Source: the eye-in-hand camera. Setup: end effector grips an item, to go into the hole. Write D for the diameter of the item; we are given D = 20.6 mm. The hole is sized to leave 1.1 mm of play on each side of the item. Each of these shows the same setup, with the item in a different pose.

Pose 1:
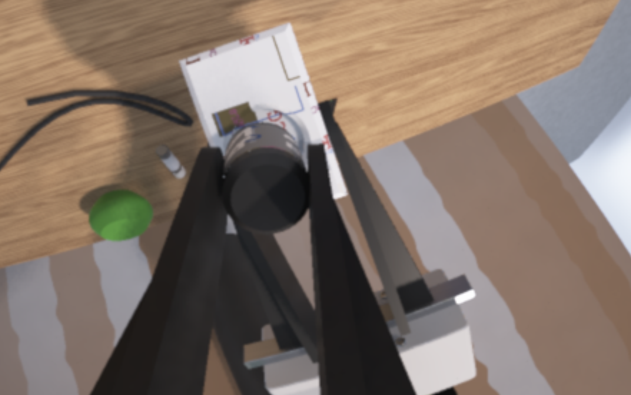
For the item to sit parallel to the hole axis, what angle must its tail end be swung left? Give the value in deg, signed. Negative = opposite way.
6
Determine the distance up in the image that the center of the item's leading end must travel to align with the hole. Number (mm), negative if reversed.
-0.5
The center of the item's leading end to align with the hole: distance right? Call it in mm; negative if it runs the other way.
0.9

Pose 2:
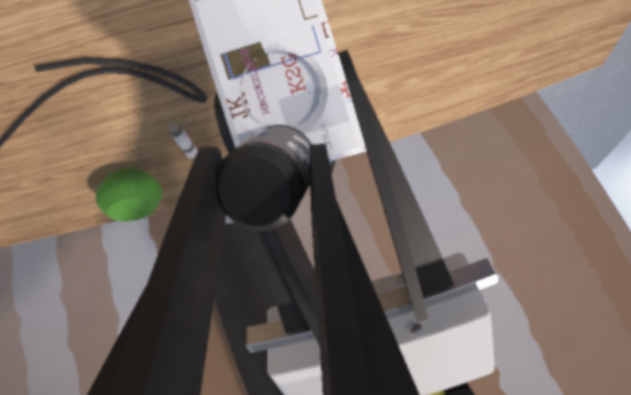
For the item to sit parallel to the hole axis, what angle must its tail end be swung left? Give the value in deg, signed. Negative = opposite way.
-9
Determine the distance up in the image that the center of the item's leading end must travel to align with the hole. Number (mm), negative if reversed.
18.7
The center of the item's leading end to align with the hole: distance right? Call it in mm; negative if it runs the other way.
-0.7

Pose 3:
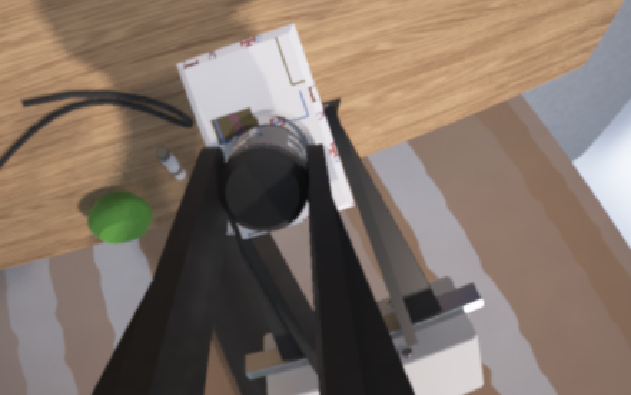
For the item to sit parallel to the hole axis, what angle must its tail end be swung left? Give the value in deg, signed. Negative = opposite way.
0
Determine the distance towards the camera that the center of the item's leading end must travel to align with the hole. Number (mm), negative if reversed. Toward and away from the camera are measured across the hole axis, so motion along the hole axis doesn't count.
0.1
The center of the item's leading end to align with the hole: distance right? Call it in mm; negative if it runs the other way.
0.0

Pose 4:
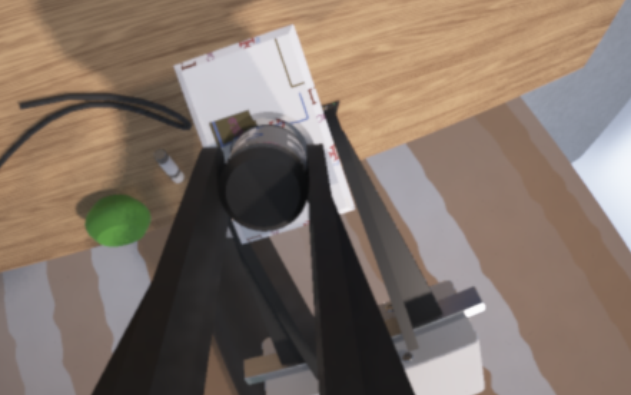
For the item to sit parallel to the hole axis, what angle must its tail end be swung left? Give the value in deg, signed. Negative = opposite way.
0
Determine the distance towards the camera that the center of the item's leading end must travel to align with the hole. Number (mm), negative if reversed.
0.0
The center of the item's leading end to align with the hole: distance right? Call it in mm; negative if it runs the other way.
0.0

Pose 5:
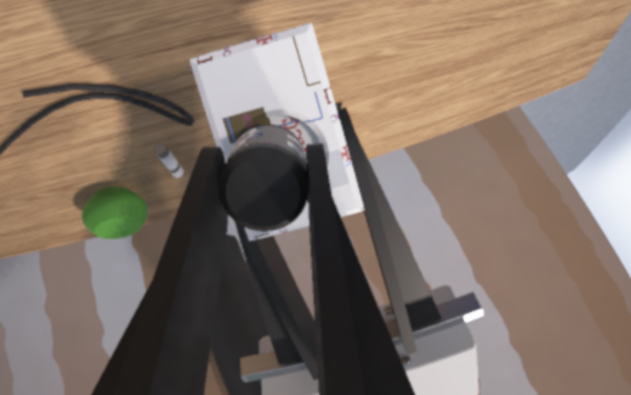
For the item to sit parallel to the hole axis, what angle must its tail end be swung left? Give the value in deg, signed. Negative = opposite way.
0
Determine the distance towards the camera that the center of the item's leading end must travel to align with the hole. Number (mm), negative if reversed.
1.1
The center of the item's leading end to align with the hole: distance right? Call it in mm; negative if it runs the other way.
3.4

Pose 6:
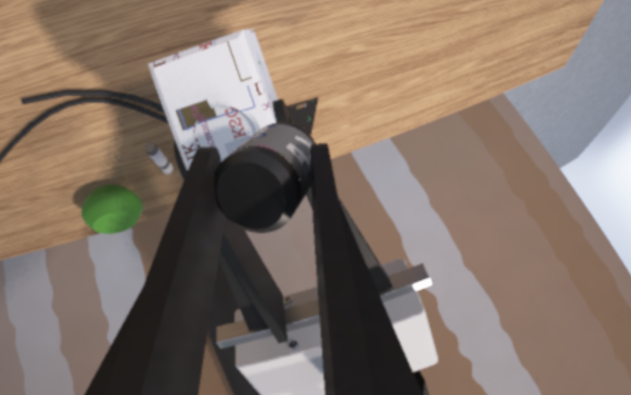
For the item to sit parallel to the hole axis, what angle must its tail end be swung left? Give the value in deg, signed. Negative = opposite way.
-15
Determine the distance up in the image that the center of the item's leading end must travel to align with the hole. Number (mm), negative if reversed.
-2.7
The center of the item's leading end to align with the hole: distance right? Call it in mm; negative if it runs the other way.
-21.9
